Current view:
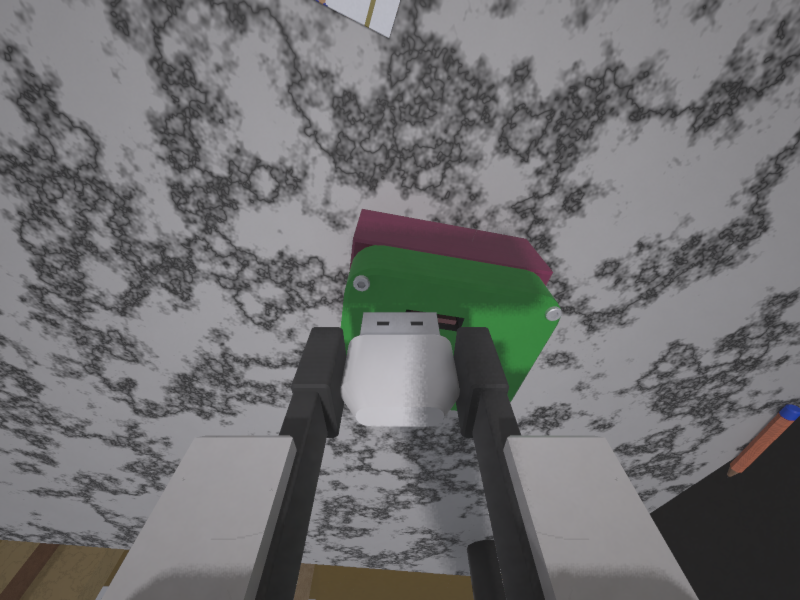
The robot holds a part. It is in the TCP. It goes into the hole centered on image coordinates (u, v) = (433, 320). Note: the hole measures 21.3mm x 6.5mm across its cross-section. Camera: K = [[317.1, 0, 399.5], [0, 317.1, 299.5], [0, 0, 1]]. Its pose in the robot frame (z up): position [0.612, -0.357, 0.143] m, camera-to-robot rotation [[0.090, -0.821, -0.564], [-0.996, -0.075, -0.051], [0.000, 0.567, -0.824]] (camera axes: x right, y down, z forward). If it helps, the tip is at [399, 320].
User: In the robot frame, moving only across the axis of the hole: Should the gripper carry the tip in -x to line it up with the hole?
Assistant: yes

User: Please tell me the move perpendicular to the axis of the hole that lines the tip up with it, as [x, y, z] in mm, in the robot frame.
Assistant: [-12.1, -13.2, 0.0]

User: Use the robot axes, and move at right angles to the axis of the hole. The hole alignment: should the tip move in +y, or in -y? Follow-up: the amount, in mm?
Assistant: -y, 13.2 mm

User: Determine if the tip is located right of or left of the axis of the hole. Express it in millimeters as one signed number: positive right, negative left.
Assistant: -10.7

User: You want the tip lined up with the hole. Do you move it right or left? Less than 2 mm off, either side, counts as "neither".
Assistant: right

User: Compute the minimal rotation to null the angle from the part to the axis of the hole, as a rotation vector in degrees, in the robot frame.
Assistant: [0, 0, 0]

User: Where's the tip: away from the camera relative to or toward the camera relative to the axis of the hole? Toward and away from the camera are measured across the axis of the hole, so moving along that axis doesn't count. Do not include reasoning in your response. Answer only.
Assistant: toward

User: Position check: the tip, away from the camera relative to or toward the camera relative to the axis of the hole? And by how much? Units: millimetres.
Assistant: toward, 14.3 mm

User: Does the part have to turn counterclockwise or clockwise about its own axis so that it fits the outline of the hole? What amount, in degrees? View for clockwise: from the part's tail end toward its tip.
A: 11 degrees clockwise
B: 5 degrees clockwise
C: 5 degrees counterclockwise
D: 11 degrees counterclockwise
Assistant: A

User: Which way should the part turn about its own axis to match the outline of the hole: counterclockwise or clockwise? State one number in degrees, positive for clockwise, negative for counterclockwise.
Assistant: +11

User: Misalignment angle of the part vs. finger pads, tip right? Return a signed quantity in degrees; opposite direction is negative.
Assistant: 0

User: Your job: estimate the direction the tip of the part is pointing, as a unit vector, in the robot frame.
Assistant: [0.00, 0.00, -1.00]

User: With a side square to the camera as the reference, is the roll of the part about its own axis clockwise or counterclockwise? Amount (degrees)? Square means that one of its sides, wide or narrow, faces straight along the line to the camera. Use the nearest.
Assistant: 0 degrees

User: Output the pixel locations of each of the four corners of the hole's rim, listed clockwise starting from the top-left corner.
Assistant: [406, 309], [464, 318], [459, 331], [402, 323]

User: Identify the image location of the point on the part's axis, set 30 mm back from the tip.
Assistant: [399, 406]

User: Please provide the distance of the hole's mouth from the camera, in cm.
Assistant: 11.5 cm

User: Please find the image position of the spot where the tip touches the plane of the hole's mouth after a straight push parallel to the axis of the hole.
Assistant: [399, 289]
